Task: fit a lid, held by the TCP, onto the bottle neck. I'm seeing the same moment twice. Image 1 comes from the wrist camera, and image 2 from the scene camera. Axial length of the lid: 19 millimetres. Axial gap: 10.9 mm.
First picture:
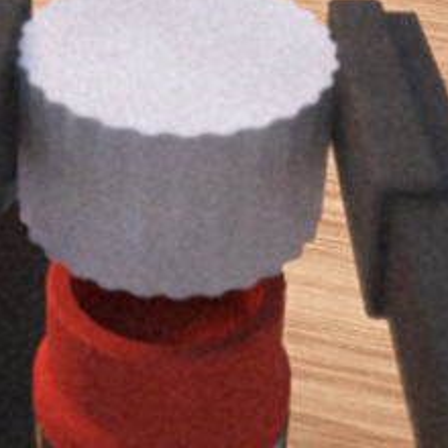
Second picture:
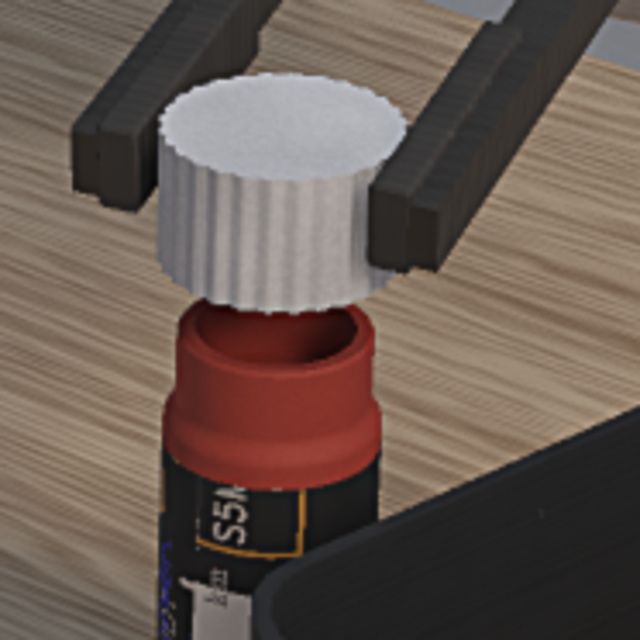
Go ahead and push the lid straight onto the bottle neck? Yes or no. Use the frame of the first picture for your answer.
Yes. It's lined up and straight, so slide it straight on.

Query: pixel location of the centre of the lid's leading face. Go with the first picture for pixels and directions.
(171, 197)

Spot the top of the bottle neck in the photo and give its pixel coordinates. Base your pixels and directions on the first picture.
(167, 277)

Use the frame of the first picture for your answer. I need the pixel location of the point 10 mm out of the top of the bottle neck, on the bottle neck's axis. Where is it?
(170, 204)

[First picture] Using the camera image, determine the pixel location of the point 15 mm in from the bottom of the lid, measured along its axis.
(177, 79)

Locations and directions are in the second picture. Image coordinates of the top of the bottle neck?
(275, 326)

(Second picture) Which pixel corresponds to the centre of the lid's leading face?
(278, 255)

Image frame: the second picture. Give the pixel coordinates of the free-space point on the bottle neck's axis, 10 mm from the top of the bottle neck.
(278, 260)

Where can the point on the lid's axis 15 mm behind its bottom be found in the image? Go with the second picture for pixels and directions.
(282, 154)

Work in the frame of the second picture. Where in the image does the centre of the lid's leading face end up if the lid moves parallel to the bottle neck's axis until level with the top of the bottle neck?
(275, 327)

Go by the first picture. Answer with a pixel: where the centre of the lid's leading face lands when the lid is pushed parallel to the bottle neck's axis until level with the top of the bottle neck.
(167, 276)
